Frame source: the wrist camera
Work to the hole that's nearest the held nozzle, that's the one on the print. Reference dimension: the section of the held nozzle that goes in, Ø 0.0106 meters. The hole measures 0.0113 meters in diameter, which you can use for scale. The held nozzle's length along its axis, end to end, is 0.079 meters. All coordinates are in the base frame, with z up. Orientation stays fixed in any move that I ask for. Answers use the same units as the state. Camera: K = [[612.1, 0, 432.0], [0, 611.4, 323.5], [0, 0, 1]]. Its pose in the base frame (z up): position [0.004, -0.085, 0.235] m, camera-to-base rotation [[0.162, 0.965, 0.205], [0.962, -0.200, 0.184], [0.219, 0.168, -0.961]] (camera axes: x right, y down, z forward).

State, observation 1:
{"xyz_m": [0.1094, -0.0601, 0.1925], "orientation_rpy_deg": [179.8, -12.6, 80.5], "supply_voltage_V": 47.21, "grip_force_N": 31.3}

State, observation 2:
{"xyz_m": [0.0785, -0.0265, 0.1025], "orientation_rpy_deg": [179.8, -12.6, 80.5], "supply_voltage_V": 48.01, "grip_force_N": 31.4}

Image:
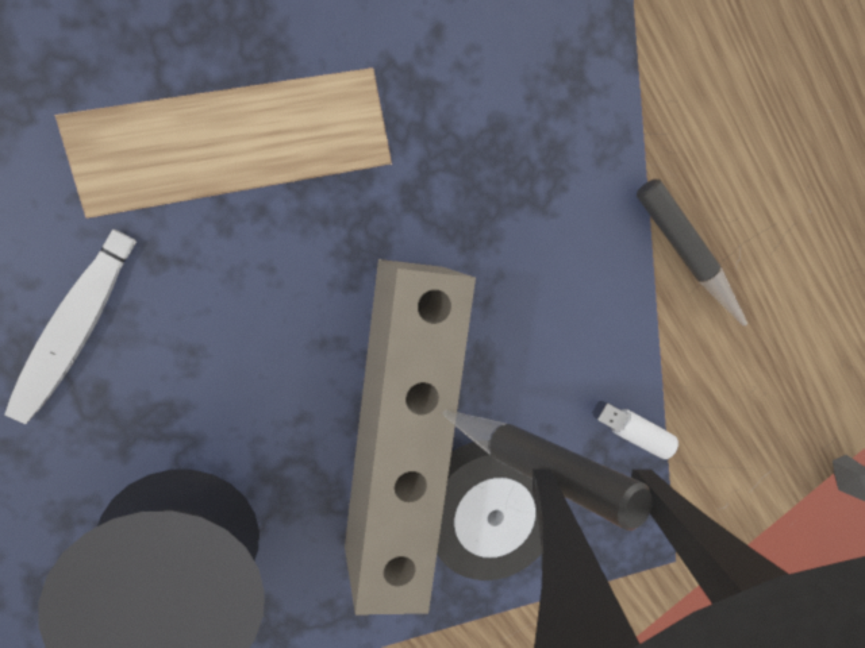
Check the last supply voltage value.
48.01 V

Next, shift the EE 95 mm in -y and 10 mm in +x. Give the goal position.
[0.0885, -0.1215, 0.1025]

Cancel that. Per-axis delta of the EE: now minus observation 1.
[-0.0309, 0.0336, -0.0900]
